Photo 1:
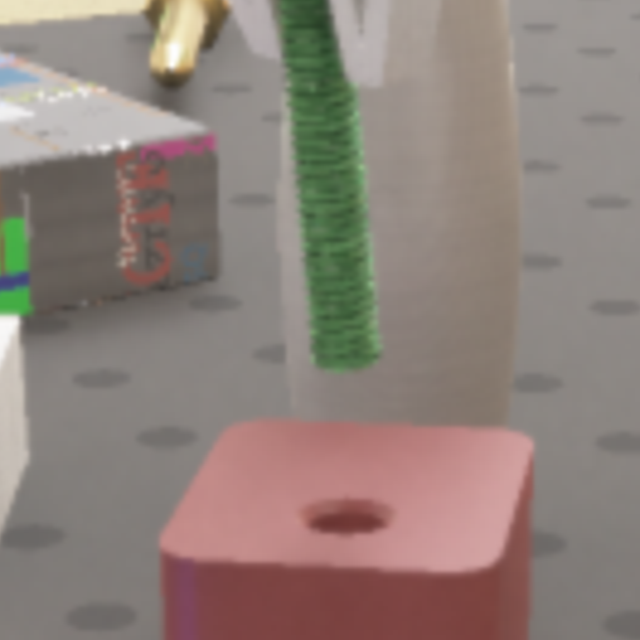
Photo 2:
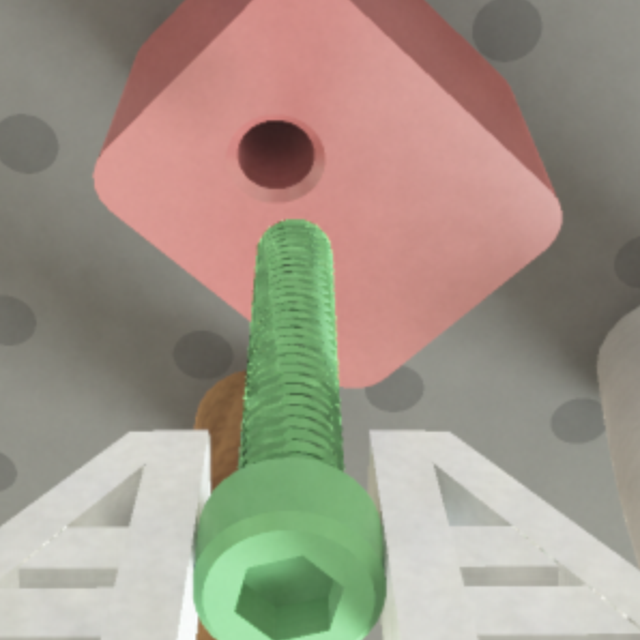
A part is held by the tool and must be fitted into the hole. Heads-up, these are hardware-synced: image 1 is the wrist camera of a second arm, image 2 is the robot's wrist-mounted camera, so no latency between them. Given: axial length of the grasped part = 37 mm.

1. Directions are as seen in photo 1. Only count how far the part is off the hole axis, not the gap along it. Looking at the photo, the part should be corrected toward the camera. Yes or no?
Yes
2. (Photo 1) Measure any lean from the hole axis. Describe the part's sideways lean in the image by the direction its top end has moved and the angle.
Left, 4°
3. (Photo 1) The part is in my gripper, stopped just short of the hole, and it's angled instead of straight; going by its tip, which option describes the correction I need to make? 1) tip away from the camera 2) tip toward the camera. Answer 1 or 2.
2
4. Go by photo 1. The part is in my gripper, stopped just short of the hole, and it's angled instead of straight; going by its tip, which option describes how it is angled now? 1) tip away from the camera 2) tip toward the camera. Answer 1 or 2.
1
